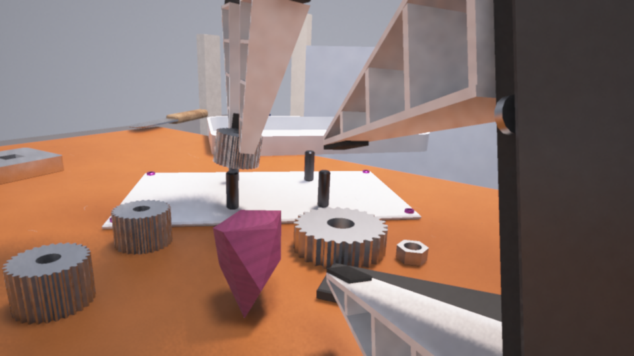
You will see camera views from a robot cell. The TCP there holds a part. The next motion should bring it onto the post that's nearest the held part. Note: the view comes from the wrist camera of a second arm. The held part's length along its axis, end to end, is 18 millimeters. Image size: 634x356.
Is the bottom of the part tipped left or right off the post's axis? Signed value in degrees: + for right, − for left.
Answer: -8
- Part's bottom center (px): (236, 163)
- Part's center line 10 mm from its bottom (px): (238, 146)
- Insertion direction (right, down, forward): [-0.04, 0.96, 0.28]
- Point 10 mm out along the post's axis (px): (231, 154)
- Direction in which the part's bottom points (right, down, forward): [-0.17, 0.95, 0.26]

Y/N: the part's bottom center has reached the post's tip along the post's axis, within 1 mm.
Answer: No
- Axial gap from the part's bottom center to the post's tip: 5.2 mm
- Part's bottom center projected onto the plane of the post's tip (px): (236, 171)
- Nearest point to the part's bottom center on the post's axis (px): (231, 163)
